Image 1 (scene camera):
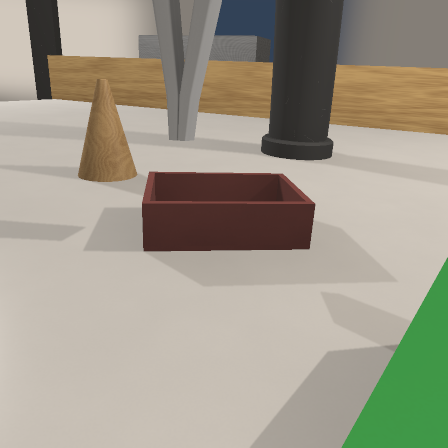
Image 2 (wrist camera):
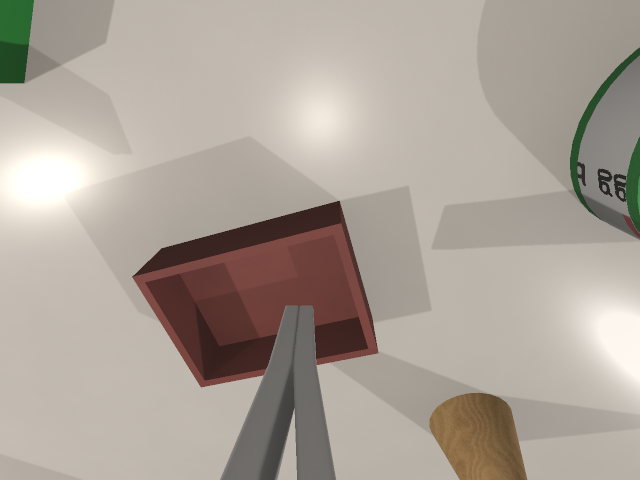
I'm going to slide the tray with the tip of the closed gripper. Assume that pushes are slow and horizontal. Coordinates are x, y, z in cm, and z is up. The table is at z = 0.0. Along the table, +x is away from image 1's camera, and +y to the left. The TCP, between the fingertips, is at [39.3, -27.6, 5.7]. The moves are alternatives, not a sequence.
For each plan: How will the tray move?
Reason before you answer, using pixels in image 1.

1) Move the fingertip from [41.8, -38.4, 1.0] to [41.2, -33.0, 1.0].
Center of mass: [222, 213]
Path: [350, 213] to [269, 213]
Looking along the push, its line passes 0.1 cm left of the center of mass.
That leaves almost no lever to turn it.
Answer: It slides along with almost no turn.

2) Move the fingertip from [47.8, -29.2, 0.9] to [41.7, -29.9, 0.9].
Center of mass: [222, 213]
Path: [212, 184] to [221, 210]
The line of the push goes through the center of mass.
That leaves almost no lever to turn it.
Answer: It slides along with almost no turn.
